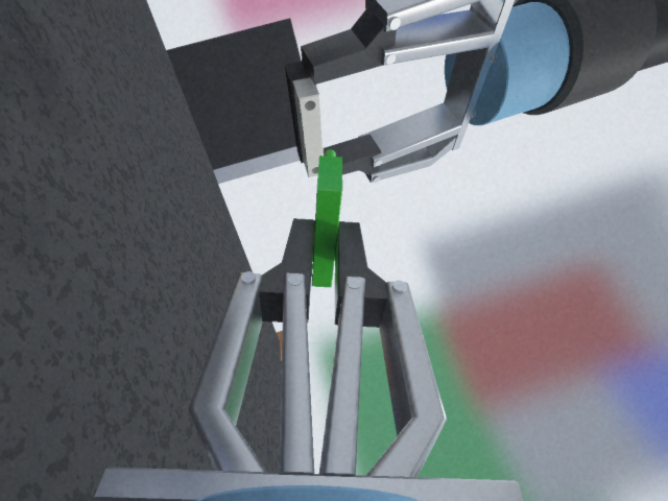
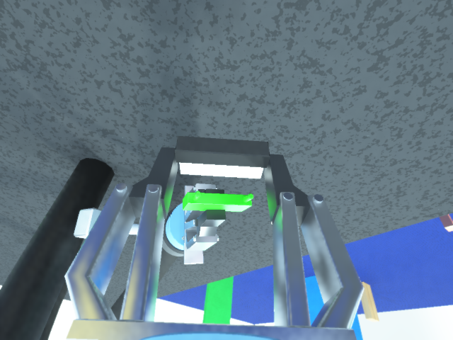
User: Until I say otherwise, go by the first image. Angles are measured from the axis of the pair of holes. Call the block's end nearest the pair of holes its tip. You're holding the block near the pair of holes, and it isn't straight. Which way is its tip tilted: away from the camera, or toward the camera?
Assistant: away
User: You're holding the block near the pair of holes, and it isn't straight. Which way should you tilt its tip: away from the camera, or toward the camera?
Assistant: toward
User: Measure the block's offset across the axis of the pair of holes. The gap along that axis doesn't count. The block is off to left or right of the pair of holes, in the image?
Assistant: Left
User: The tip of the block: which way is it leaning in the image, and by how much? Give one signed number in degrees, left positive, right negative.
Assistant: -12°
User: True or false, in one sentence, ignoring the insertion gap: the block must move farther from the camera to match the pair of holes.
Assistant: False, it must not move farther from the camera.
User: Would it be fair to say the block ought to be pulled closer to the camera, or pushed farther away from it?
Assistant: pulled
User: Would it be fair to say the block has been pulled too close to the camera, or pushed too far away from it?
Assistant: pushed
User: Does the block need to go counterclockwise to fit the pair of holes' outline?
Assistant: Yes
